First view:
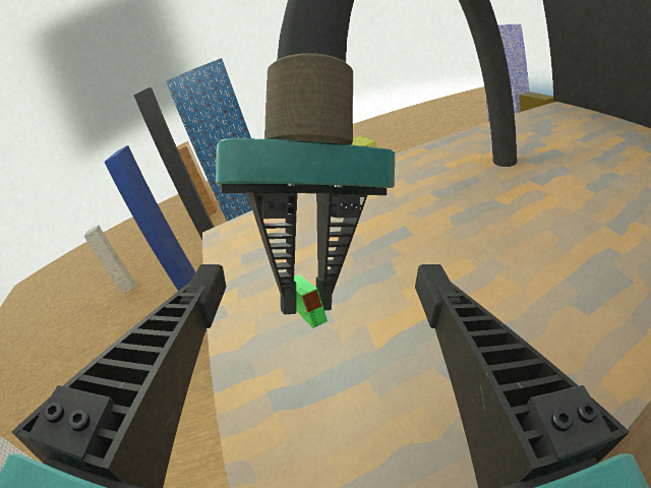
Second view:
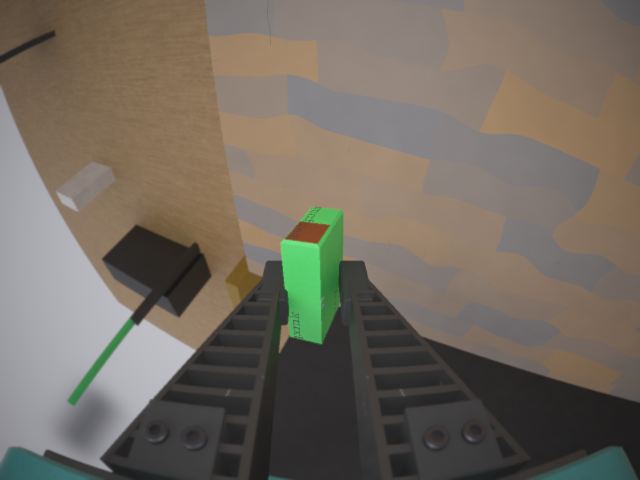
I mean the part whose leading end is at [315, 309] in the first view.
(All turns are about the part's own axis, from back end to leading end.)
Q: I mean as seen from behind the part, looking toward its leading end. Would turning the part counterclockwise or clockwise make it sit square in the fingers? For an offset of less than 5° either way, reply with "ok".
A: counterclockwise
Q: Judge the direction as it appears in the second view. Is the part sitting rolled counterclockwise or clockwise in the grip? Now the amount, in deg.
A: clockwise, 19°
